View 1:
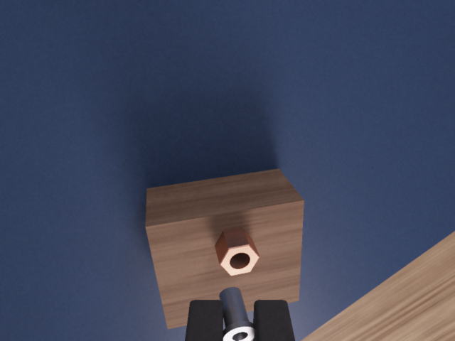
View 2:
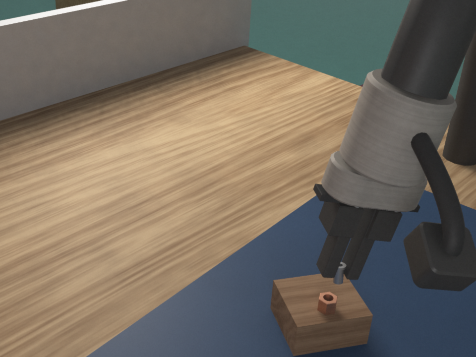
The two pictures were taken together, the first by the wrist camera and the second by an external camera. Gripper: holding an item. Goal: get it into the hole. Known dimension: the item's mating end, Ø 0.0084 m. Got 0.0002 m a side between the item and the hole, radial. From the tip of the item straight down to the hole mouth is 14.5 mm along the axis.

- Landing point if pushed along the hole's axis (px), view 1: [222, 267]
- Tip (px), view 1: [230, 294]
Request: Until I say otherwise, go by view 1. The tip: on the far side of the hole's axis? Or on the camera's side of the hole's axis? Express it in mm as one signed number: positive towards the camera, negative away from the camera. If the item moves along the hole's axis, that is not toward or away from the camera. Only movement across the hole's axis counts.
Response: -0.2
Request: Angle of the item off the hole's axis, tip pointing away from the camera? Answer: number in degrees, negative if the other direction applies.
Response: -9
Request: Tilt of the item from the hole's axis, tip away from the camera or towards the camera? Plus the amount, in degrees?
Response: 9 degrees towards
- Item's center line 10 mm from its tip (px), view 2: [338, 271]
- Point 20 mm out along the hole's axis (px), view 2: [331, 278]
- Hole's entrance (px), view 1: [239, 261]
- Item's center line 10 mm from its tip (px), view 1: [236, 319]
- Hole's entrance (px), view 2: [328, 297]
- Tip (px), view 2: [337, 281]
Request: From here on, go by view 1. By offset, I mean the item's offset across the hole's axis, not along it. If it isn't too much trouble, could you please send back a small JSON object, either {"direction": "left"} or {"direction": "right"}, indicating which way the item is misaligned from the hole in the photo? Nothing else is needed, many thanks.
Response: {"direction": "left"}
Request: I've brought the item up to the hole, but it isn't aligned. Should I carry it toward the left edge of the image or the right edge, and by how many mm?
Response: The right edge, 7.5 mm
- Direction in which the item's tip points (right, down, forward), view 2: [-0.02, 0.93, 0.36]
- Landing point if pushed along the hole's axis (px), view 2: [335, 295]
